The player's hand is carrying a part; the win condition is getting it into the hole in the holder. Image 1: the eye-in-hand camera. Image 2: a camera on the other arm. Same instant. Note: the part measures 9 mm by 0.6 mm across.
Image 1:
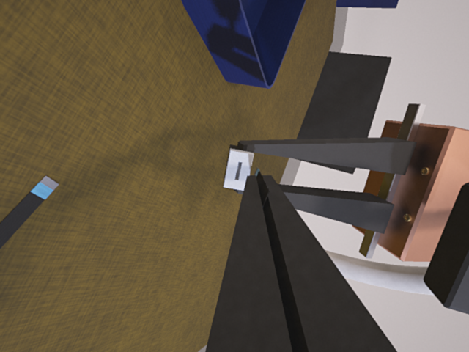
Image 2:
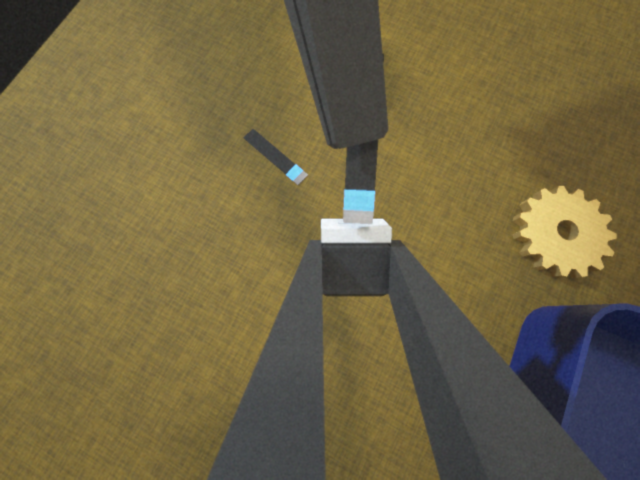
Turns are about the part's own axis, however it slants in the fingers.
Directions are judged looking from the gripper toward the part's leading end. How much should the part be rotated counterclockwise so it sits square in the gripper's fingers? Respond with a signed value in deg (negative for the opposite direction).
21
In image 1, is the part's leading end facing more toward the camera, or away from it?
away
